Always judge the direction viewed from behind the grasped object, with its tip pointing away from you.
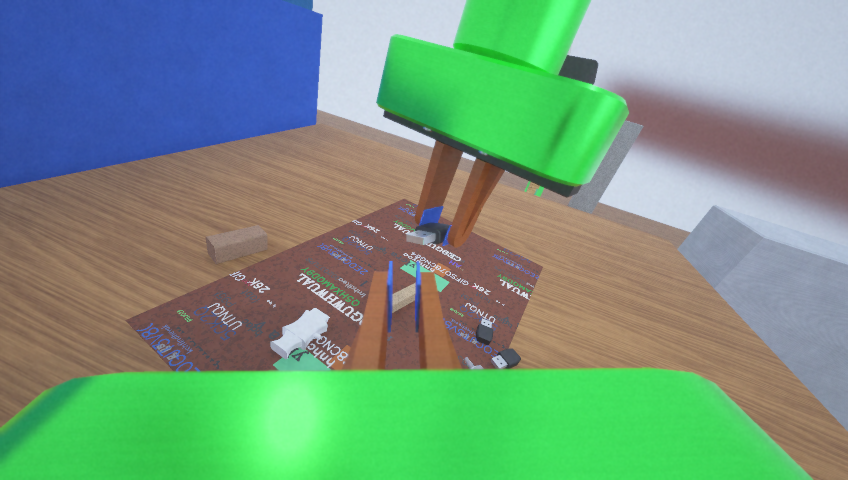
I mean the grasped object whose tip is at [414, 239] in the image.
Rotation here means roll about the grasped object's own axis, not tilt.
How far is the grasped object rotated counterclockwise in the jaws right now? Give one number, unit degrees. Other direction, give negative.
-19
